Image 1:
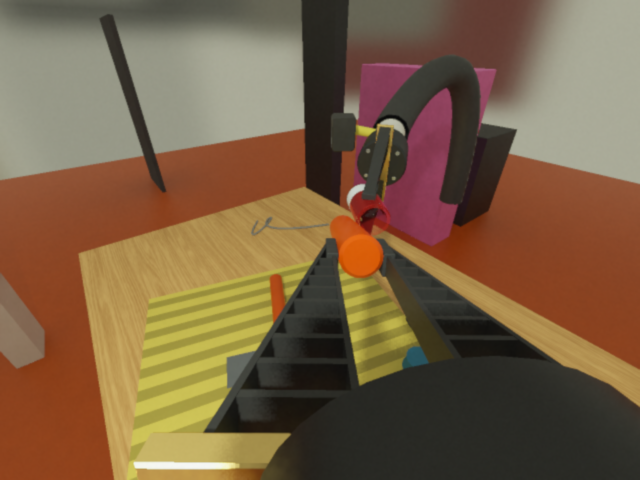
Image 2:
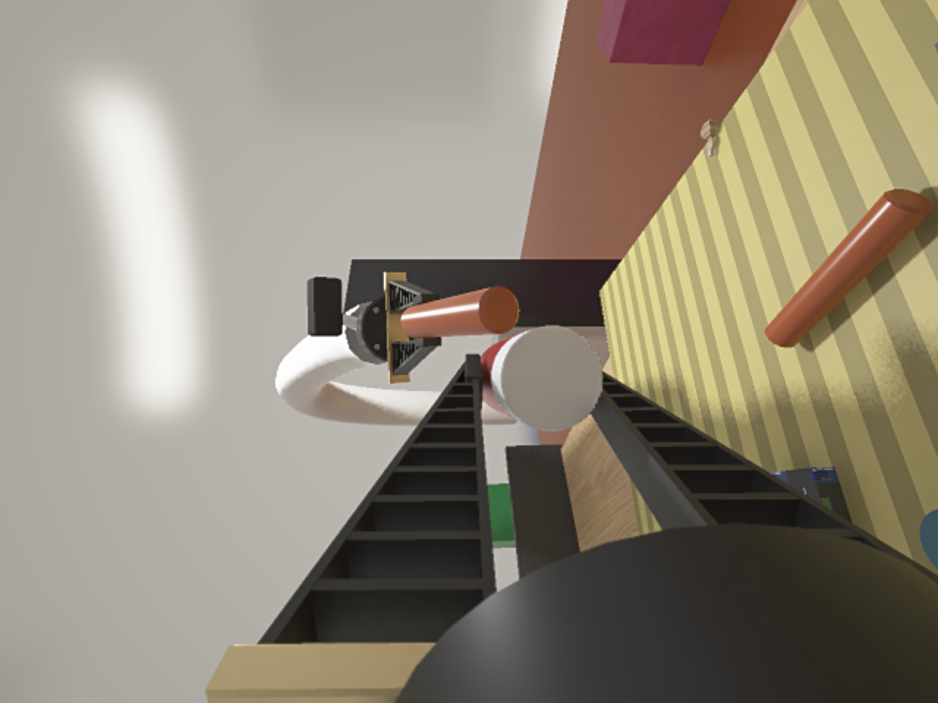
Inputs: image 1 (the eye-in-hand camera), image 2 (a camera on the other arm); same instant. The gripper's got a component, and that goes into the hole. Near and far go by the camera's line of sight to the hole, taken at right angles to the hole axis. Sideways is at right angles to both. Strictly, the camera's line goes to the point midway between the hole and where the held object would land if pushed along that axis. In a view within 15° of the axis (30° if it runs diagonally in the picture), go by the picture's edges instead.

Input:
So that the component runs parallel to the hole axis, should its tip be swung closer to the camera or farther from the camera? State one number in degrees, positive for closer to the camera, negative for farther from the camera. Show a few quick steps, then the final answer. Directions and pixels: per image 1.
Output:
If it were straight, the component would be seen about 29° from end-on
It's seen about 9° from end-on
Its rear end leans 29 - 9 = 20° closer to the camera, so its tip points farther from the camera
Answer: +20
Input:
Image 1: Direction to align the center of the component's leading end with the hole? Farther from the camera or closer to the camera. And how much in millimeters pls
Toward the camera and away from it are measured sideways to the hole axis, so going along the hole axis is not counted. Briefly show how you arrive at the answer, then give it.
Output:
Image 1: tip at [342, 227], hole at [373, 220]
Image 2: tip at [501, 309], hole at [512, 376]
Let g be the gap along the axis, d the offset away from image 1's camera, and s the offset to the right in image 1
s ≈ -28.1 mm
In image 1 it looks -7.0 mm out along the axis: 0.49 g + 0.86 d + 0.09 s = -7.0
In image 2 it looks 6.0 mm out along the axis: 0.23 g - 0.92 d + 0.33 s = 6.0
Solving: g = 13.9 mm, d = -13.1 mm
Answer: farther, 13.1 mm
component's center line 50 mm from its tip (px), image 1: [348, 236]
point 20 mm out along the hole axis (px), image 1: [378, 230]
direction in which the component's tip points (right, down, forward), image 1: [-0.01, -0.17, 0.99]
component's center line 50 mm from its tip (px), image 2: [455, 316]
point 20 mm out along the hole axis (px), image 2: [502, 376]
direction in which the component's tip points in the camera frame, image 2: [0.46, 0.01, -0.89]
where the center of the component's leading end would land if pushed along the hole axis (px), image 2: [508, 305]
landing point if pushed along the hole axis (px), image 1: [340, 220]
